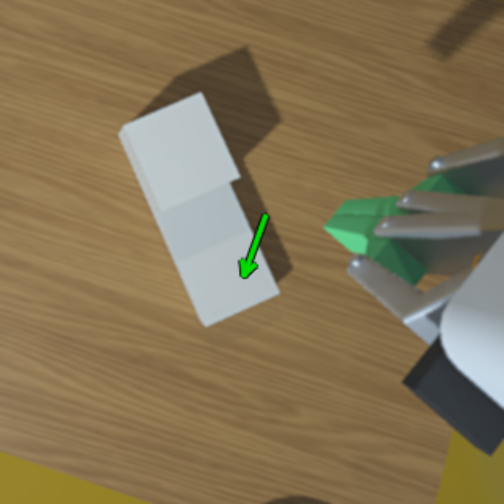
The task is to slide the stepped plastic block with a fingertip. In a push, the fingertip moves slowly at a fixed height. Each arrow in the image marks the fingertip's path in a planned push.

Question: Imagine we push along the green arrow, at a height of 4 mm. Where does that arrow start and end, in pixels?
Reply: From [265, 216] to [244, 275]

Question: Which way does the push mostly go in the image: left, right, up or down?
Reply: down

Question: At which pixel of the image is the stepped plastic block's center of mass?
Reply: [188, 187]

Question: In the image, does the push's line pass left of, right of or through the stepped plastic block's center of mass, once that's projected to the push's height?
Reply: Right of it

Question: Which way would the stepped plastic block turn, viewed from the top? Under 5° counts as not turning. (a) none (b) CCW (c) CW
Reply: c
